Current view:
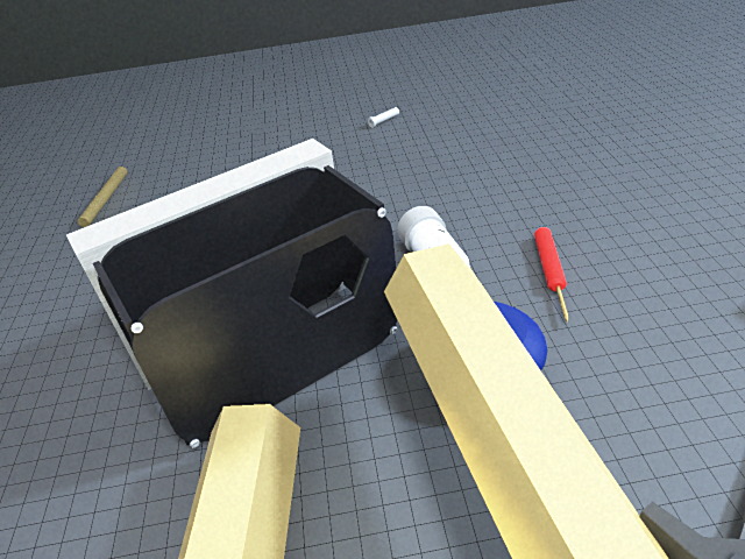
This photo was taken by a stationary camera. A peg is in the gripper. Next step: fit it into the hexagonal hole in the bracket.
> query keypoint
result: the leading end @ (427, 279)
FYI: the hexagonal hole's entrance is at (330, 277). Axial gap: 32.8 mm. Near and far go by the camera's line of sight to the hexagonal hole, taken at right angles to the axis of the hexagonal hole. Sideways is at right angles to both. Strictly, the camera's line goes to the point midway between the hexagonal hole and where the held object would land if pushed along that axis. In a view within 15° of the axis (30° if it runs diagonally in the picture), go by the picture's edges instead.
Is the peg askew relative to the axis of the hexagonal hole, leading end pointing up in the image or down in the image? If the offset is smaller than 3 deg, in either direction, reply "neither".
Up
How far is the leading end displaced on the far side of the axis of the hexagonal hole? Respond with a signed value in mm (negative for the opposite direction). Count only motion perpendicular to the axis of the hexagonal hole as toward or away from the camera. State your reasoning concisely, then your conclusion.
Leading end at (427, 279), hexagonal hole at (330, 277)
Gap along the axis ≈ 32.8 mm
Pushed straight in, it lands at (385, 246)
Its miss has a component of 22.0 px away from the camera
Scale that way ≈ 1.46 px/mm
Offset = 22.0 / 1.46 = 15.1 mm
Final answer: 15.1
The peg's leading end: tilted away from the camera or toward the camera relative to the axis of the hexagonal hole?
Away
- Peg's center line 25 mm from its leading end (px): (449, 316)
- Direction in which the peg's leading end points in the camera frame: [-0.29, -0.62, 0.73]
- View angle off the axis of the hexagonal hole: 45 deg
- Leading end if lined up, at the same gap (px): (369, 314)
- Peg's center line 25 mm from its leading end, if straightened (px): (465, 309)
